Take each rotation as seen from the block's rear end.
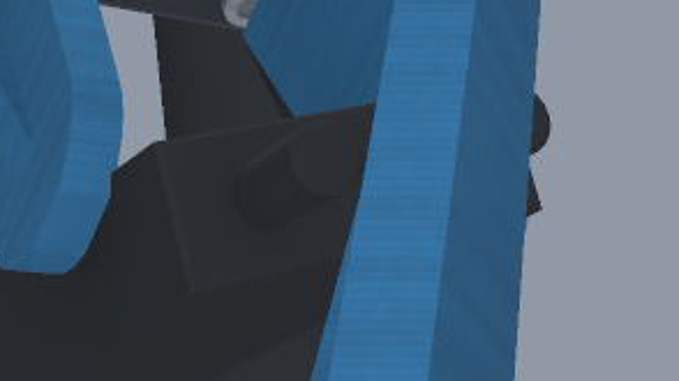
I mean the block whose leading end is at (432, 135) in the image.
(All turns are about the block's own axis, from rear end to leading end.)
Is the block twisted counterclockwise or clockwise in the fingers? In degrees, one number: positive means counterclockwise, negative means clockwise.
-18

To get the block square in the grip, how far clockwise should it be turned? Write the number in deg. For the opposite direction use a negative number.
-18
